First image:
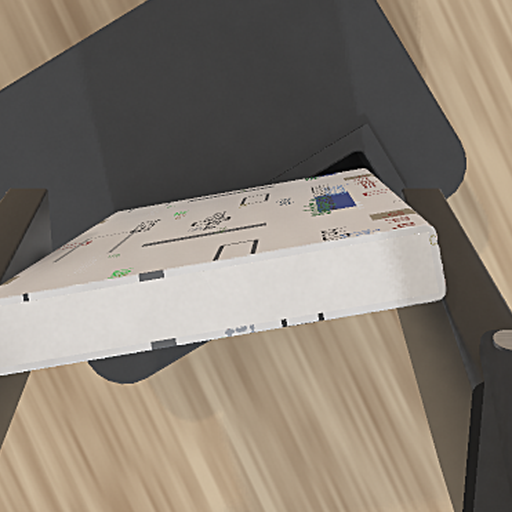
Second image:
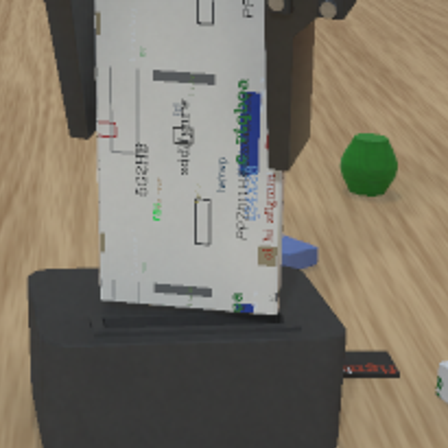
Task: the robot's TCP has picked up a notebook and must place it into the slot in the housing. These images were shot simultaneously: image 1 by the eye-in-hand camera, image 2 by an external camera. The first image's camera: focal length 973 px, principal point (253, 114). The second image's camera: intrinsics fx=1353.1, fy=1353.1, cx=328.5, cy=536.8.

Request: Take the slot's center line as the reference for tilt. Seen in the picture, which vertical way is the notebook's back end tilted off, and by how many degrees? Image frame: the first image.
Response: Up, 2°
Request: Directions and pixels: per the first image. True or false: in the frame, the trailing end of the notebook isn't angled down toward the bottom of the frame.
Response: True
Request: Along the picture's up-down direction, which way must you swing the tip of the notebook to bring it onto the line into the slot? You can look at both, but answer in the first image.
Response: Upward
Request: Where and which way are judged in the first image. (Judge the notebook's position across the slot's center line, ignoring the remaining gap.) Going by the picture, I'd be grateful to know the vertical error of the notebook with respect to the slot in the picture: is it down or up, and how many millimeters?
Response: Up, 5.8 mm
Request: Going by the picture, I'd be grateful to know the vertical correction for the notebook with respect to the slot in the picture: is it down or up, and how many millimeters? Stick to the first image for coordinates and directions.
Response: Down, 5.8 mm
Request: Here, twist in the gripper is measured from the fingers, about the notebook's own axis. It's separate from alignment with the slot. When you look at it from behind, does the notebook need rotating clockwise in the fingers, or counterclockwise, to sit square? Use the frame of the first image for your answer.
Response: clockwise
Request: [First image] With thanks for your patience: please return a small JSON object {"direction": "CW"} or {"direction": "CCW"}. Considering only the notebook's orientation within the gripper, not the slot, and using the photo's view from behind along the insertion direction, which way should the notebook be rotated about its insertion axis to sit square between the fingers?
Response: {"direction": "CW"}
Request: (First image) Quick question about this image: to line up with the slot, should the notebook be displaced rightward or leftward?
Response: It should be displaced rightward.
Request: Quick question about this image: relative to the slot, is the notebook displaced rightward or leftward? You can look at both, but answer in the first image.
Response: It's displaced leftward.
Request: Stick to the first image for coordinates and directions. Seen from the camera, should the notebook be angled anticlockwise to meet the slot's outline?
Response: Yes
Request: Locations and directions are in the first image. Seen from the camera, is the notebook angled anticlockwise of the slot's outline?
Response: No
